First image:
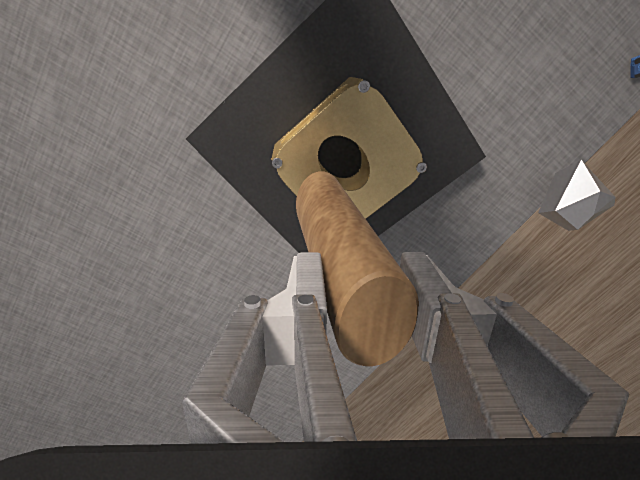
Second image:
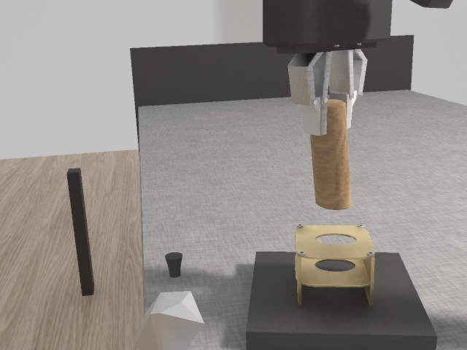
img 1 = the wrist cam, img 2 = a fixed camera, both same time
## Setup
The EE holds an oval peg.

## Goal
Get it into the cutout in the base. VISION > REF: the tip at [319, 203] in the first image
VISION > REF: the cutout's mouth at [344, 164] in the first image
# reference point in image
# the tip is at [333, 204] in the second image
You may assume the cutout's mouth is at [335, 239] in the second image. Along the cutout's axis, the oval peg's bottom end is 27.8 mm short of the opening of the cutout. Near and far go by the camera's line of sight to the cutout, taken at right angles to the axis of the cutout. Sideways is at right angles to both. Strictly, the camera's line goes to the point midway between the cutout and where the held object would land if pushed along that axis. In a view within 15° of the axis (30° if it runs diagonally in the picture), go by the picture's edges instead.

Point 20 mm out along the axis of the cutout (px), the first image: [348, 172]
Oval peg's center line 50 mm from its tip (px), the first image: [339, 244]
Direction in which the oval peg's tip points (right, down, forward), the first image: [-0.15, -0.45, 0.88]
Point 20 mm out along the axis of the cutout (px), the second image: [335, 219]
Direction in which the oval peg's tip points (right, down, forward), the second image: [0.13, 0.93, 0.34]
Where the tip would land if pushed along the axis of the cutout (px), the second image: [332, 229]
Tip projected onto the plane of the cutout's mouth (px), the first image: [316, 188]
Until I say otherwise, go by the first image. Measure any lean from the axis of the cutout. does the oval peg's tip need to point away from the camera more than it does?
yes
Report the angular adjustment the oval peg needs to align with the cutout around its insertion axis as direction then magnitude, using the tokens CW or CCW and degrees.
CCW 41
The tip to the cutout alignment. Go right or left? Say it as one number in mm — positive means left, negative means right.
-21.6
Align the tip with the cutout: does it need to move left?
No
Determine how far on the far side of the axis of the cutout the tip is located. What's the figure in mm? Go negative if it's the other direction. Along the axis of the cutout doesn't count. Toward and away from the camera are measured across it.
8.7
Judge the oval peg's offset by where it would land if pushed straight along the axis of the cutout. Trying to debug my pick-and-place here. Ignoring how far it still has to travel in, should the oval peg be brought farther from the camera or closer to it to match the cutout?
Closer
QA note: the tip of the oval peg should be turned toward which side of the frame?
Right
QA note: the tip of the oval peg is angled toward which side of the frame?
Left
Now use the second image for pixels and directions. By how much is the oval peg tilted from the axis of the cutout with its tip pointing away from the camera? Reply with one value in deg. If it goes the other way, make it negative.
4
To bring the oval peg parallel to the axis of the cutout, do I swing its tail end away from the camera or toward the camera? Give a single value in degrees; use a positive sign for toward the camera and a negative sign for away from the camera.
-4
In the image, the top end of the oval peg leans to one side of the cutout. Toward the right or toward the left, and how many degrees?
Toward the left, 5°
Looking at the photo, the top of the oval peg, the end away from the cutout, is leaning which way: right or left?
left
